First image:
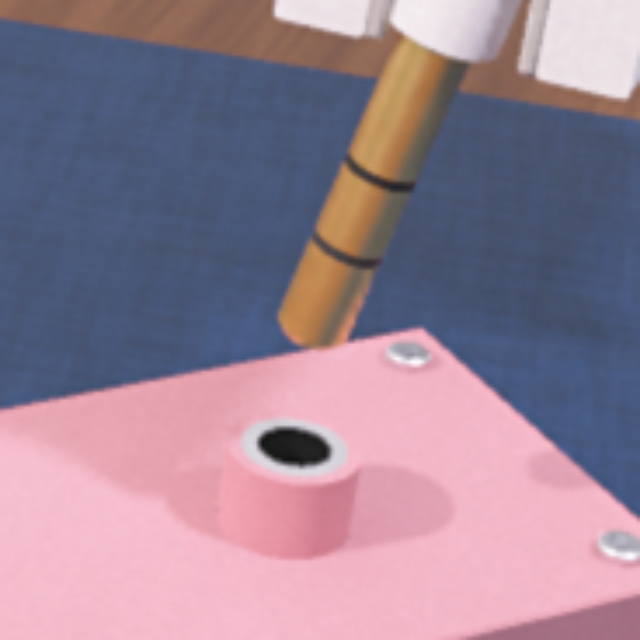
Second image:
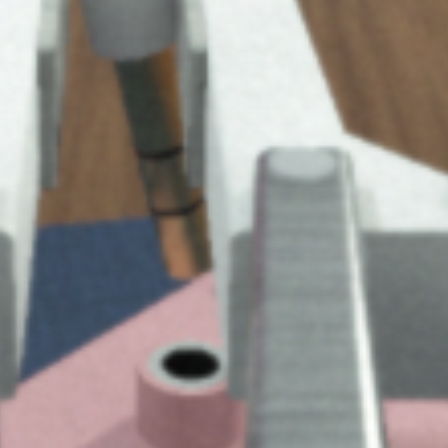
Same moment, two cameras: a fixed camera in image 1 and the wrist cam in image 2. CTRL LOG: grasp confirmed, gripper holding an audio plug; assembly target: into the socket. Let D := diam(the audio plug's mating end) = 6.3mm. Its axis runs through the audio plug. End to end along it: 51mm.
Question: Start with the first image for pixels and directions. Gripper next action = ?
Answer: Swing the audio plug's rear end 13° to the left and 4° toward the viewer, pivoting on its tip. Shift the audio plug 0.8 mm away from the viewer. Then push it straight in.
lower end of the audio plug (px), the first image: (307, 336)
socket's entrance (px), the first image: (294, 447)
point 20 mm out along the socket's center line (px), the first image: (325, 249)
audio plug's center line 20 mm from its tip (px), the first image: (395, 137)
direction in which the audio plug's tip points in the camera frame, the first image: [-0.32, 0.80, 0.50]
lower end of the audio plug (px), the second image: (192, 267)
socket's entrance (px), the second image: (190, 364)
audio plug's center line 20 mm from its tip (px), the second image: (156, 116)
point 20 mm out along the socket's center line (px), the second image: (192, 205)
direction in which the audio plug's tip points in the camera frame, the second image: [0.22, 0.91, 0.36]
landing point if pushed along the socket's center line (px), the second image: (191, 359)
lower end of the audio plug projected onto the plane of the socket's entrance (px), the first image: (289, 451)
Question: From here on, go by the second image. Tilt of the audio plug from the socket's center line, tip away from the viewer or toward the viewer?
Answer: away
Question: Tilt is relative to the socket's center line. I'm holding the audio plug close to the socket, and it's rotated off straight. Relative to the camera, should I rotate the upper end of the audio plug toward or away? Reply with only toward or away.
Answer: away
